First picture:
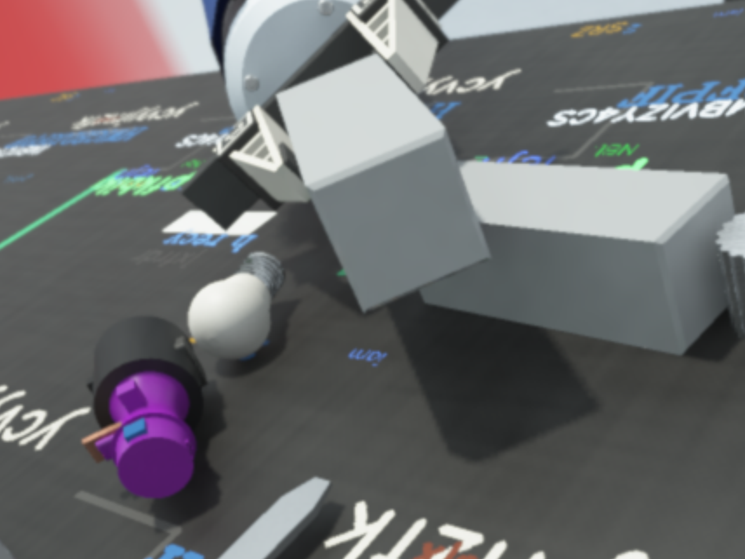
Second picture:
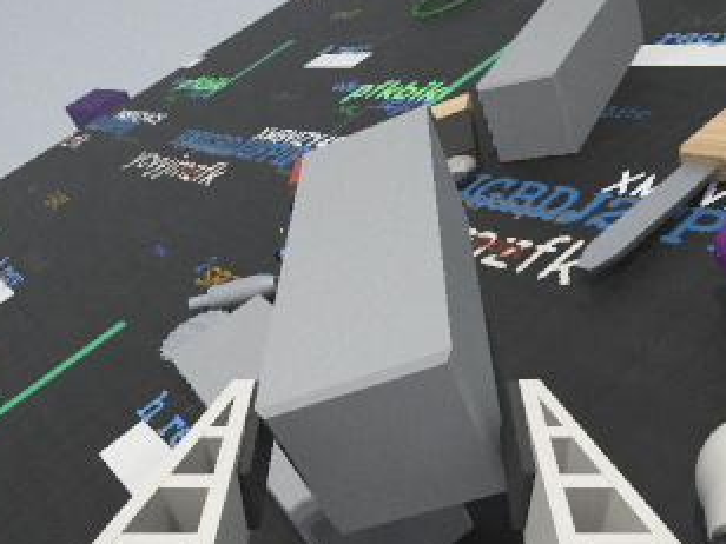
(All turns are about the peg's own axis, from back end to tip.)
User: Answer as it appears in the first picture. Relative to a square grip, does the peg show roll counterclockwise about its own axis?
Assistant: No
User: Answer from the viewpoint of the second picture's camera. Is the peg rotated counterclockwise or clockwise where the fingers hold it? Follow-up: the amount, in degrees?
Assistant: 22° counterclockwise
